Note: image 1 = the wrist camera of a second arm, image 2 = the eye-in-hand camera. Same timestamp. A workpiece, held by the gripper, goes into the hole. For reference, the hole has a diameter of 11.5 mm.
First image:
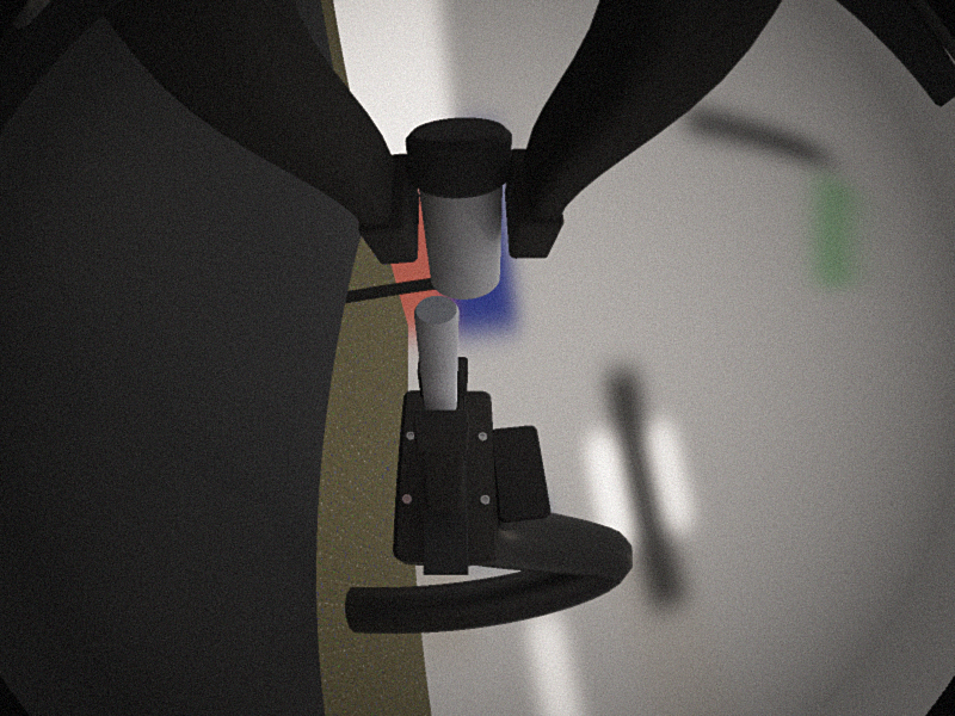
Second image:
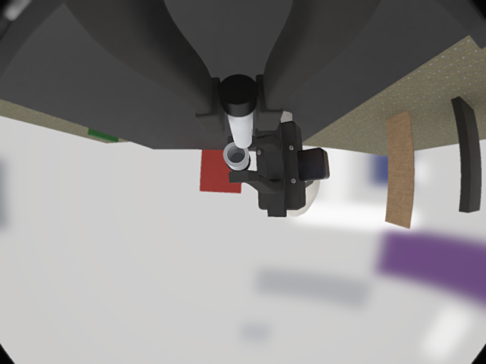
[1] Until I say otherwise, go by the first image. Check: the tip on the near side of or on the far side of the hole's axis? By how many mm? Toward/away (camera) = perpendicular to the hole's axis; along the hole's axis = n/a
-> 4.3 mm to the near side
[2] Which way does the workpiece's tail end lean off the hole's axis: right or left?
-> left
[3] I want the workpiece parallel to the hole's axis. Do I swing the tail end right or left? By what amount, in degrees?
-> 4.2° right
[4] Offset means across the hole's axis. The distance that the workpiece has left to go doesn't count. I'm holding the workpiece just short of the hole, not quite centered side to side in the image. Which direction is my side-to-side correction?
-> Rightward.
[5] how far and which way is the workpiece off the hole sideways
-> 7.7 mm left
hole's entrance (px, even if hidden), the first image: (465, 276)
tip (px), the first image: (436, 309)
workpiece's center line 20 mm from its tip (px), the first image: (438, 359)
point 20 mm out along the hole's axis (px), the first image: (468, 331)
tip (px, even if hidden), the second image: (243, 140)
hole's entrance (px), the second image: (236, 154)
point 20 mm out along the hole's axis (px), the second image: (233, 147)
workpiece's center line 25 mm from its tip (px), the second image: (241, 123)
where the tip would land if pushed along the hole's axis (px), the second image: (243, 142)
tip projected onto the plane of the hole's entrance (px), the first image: (433, 291)
